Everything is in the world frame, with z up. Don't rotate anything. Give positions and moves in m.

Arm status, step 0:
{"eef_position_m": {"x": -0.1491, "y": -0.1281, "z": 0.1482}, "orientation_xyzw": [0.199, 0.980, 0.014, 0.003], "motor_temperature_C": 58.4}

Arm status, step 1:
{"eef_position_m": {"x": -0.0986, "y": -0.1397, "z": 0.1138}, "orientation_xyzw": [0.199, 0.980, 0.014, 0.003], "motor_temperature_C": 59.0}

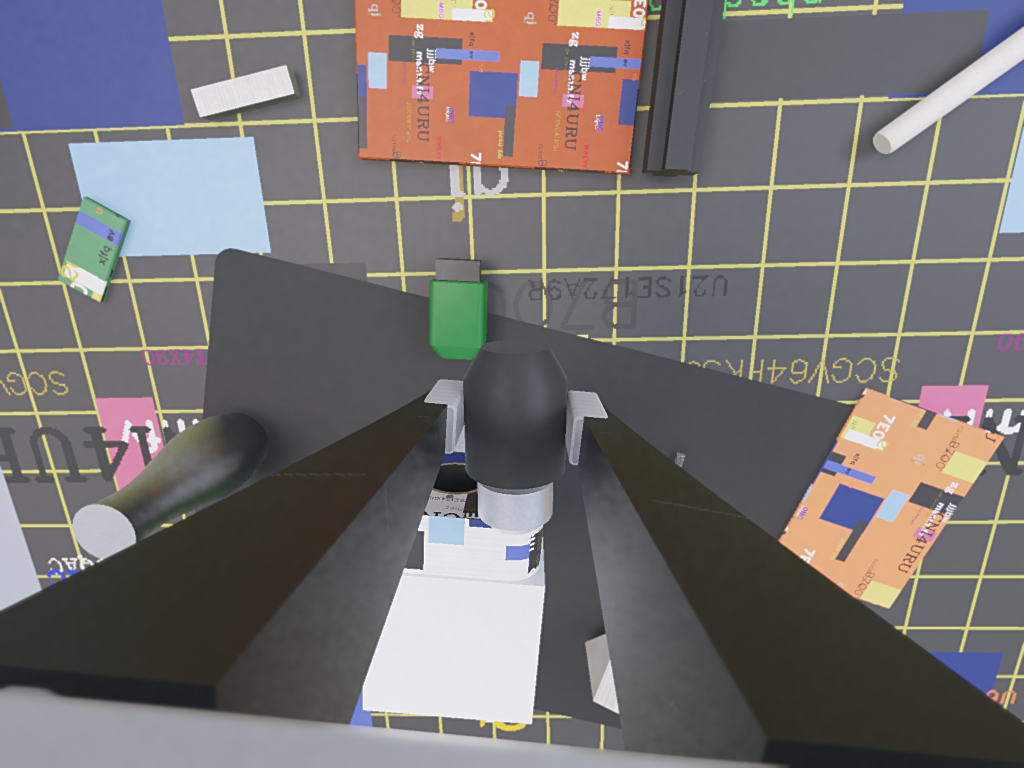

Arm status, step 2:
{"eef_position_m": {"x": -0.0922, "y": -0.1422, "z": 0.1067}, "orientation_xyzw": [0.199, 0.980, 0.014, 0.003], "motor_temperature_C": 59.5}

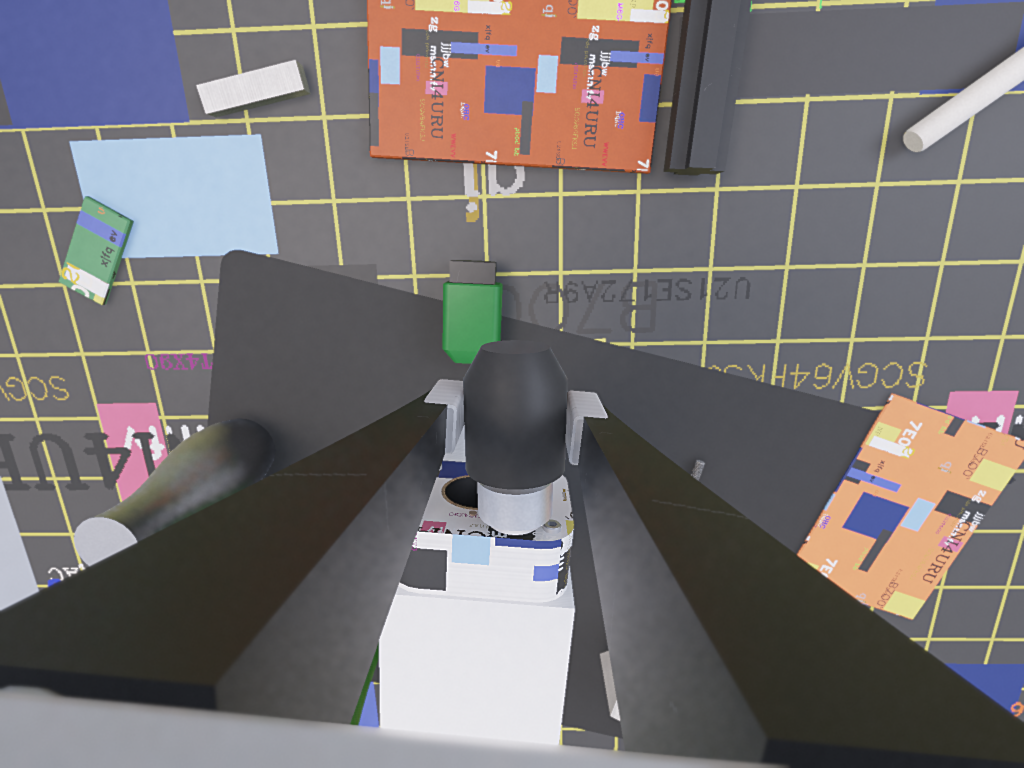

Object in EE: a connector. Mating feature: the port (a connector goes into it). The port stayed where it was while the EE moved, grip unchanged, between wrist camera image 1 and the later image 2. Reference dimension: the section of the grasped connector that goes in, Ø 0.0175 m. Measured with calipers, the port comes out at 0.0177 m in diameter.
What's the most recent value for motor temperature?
59.5 C
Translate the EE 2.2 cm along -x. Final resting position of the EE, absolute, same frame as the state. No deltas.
{"x": -0.1142, "y": -0.1422, "z": 0.1067}
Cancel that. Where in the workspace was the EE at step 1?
{"x": -0.0986, "y": -0.1397, "z": 0.1138}
